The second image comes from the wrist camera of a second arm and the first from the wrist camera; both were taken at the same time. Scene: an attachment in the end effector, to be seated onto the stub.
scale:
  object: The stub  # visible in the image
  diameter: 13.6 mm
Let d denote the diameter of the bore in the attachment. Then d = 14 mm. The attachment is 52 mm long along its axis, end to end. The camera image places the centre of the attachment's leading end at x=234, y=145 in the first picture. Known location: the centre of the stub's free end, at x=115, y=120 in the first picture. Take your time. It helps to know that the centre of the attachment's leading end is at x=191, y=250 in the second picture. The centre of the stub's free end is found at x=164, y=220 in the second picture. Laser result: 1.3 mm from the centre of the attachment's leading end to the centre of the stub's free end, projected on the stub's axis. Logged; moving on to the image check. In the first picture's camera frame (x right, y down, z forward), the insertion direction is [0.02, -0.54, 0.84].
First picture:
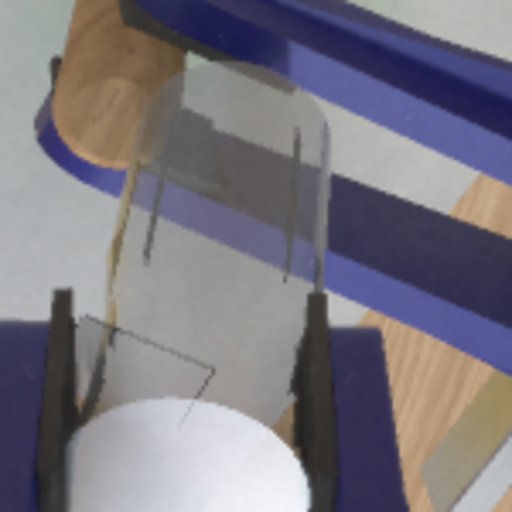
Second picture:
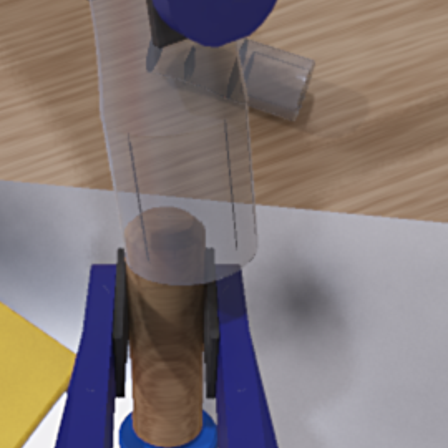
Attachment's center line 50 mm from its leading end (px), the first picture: x=184, y=477
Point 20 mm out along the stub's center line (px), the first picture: x=99, y=216
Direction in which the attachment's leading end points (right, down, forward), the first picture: [0.08, -0.62, 0.78]
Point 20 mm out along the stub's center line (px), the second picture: x=163, y=105
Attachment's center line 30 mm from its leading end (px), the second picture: x=168, y=59
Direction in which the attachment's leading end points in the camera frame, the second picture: [0.12, 0.84, 0.53]
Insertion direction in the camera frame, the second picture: [0.01, 0.84, 0.54]
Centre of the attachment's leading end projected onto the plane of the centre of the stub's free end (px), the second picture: x=191, y=257
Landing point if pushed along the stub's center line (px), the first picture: x=234, y=139
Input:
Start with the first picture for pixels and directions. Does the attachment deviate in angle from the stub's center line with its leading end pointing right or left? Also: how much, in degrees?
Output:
Right, 3°
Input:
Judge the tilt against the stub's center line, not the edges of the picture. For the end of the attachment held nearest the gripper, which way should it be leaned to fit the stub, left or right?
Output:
right
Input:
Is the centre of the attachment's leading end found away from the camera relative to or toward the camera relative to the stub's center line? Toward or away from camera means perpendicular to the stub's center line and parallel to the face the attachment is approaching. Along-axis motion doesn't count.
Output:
Away
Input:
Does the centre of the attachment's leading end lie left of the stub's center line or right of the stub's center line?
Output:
Right
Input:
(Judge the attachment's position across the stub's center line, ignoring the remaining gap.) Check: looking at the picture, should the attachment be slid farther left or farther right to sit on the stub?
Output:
Farther left
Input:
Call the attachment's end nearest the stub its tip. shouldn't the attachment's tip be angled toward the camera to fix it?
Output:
no
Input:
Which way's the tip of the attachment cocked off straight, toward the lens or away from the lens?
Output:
Toward
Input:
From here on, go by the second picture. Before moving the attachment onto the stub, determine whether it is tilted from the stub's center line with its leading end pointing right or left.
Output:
Right
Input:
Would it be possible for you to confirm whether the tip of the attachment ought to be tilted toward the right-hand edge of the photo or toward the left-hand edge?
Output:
It ought to be tilted toward the left-hand edge.
